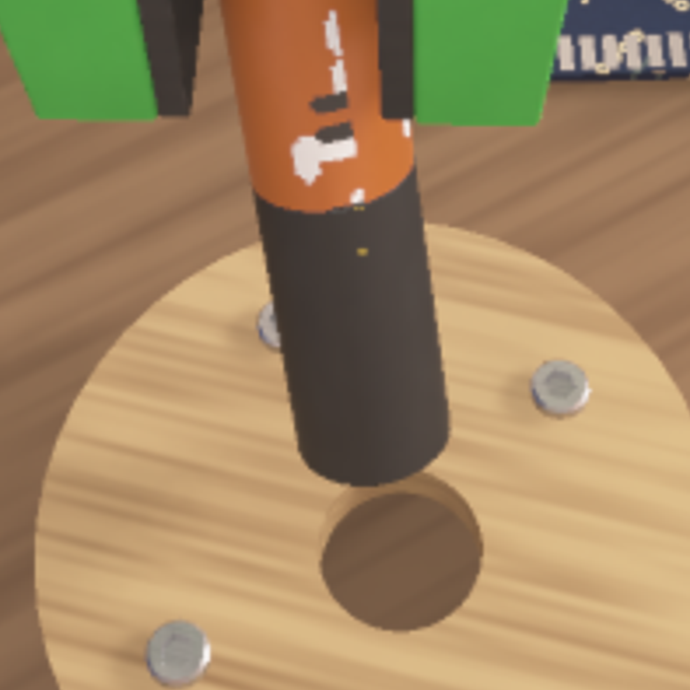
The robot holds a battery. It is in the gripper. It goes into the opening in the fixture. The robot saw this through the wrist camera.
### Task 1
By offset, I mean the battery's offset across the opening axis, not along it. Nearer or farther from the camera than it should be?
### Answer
farther
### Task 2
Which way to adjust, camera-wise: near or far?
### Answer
Near.
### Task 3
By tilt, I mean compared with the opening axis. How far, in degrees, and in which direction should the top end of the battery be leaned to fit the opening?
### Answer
5.1° to the right
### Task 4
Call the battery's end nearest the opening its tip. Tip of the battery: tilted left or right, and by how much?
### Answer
Right by 5.1°
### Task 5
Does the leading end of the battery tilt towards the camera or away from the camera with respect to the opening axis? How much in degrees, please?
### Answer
25.5° towards
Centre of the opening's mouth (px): (400, 547)
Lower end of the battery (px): (374, 437)
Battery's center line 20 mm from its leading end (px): (335, 187)
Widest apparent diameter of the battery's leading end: 149 px
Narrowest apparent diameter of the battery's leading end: 98 px
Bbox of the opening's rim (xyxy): [318, 469, 482, 631]
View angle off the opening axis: 21.8°
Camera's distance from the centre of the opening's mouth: 14.1 cm
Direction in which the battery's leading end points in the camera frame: [0.13, 0.91, 0.39]
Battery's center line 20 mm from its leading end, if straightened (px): (367, 291)
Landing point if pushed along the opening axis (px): (377, 490)
